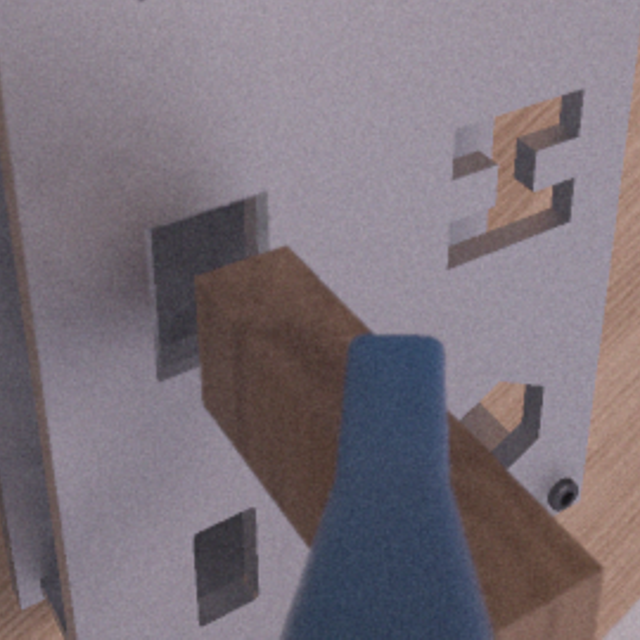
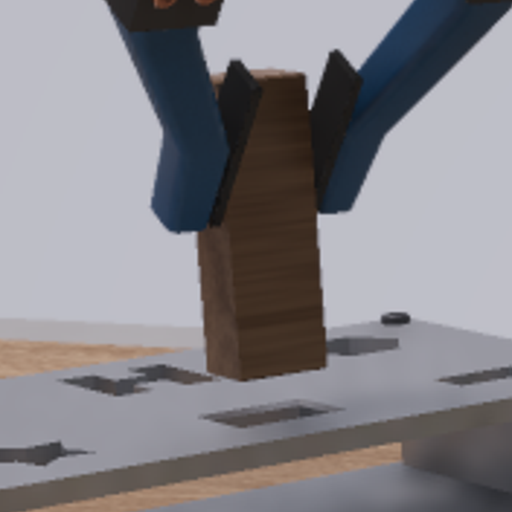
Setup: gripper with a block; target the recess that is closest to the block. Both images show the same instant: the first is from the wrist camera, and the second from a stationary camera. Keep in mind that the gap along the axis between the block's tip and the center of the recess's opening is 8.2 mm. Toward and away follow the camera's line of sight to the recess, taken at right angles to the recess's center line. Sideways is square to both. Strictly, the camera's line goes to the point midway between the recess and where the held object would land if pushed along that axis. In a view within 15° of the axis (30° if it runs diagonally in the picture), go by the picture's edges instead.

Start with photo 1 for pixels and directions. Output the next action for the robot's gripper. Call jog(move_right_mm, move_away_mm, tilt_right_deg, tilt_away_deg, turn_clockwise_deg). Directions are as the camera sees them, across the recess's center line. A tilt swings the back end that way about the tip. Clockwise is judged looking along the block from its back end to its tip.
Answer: jog(0.0, 0.0, 0, 0, 0)
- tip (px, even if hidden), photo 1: (242, 322)
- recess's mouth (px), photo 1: (212, 287)
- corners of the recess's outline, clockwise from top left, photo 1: (154, 234), (260, 200), (264, 334), (164, 373)
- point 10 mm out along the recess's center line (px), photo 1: (248, 330)
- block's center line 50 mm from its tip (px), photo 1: (493, 619)
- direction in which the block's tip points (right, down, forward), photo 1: [-0.57, -0.39, 0.72]
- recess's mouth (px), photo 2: (271, 413)
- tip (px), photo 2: (268, 371)
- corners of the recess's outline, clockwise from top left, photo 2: (203, 416), (299, 400), (339, 409), (242, 426)
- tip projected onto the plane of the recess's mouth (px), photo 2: (271, 413)
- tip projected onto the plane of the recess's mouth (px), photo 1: (212, 287)
